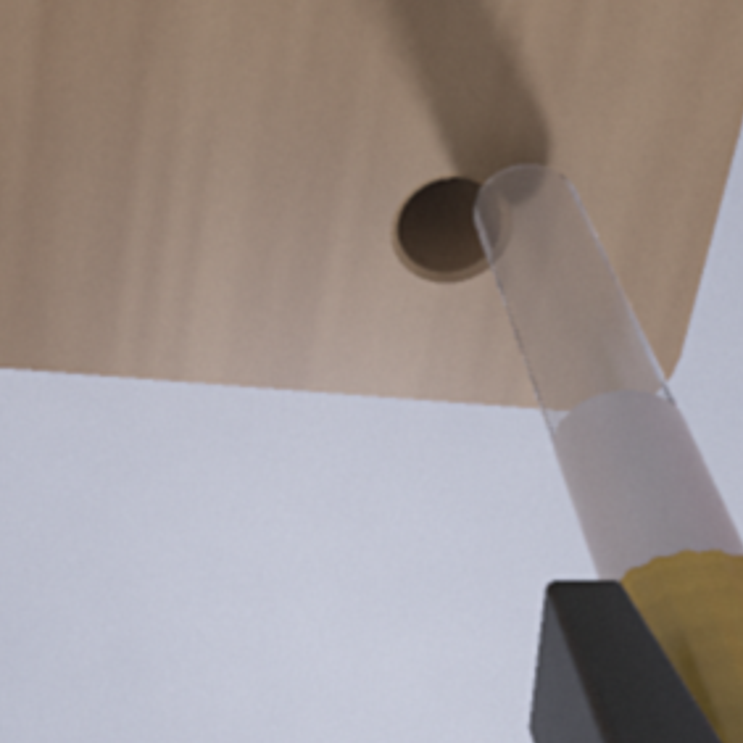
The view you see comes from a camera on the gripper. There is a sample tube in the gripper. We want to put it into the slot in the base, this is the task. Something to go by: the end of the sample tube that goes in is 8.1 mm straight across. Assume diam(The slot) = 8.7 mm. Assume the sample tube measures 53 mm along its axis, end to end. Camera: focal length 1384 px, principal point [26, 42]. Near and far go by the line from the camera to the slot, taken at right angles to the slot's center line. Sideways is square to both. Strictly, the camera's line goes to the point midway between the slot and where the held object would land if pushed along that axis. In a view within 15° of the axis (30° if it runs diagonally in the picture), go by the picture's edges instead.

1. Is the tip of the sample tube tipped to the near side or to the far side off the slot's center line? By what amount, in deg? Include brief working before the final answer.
If it were straight, the sample tube would be seen about 31° from end-on
It's seen about 37° from end-on
Its rear end leans 37 - 31 = 6° to the far side, so its tip points to the near side
Final answer: near side, 6°
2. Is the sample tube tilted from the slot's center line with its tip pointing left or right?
right
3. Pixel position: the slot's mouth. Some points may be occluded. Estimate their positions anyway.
[451, 228]
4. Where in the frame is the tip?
[523, 202]
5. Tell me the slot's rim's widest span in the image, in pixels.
108 px
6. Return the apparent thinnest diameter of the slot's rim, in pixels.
93 px
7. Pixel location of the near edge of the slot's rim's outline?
[423, 190]
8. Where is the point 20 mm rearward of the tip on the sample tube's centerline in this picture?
[593, 374]
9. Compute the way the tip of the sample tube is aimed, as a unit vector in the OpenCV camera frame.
[0.08, -0.48, 0.88]
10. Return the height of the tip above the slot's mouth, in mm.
2.6 mm
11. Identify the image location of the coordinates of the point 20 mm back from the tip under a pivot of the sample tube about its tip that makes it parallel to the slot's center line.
[626, 329]
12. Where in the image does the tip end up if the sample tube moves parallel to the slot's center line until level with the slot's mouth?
[512, 188]
